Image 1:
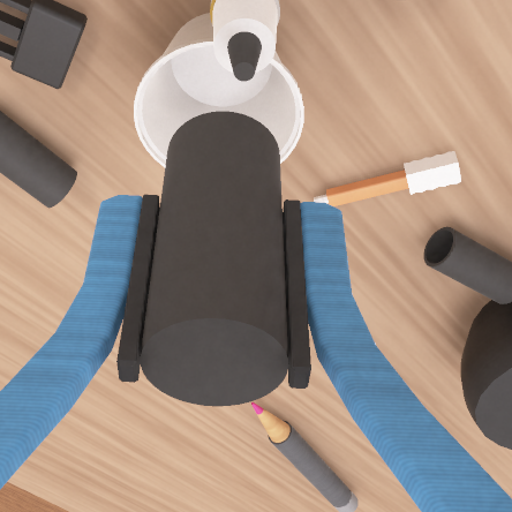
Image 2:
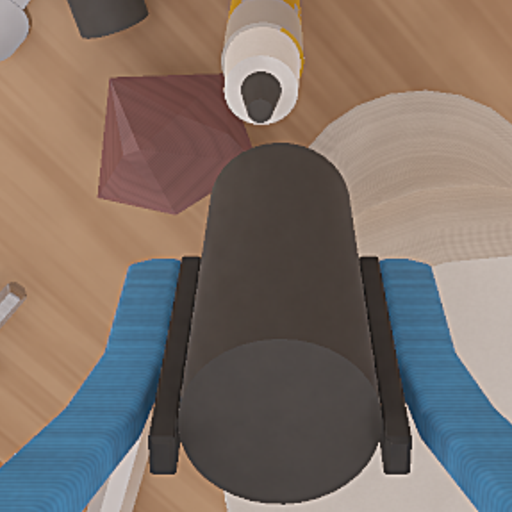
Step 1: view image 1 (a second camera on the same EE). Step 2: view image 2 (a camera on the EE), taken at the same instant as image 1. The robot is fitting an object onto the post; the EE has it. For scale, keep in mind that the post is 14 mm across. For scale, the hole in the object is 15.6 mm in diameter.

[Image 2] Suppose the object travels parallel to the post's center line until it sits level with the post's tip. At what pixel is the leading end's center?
[280, 119]
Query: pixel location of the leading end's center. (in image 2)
[280, 205]
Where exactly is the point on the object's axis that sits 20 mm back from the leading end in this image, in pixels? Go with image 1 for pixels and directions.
[219, 242]
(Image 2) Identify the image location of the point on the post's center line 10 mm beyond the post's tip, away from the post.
[258, 136]
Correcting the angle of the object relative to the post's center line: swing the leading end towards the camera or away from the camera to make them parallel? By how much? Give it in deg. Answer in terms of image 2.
0°
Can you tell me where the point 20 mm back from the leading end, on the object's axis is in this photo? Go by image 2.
[280, 289]
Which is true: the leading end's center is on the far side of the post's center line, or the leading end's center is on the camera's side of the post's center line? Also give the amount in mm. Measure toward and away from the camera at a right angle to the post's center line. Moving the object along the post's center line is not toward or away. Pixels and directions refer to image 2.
1 mm to the far side
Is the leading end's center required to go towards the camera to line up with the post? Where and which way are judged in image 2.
yes
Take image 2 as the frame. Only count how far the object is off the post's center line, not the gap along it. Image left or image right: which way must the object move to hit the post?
Image left
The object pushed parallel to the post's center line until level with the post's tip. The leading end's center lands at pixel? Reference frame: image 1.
[227, 64]
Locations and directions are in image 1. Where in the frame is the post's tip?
[244, 71]
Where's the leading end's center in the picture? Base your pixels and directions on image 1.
[223, 157]
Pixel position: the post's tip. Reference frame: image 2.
[260, 111]
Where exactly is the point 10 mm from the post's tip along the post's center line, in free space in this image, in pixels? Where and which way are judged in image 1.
[243, 100]
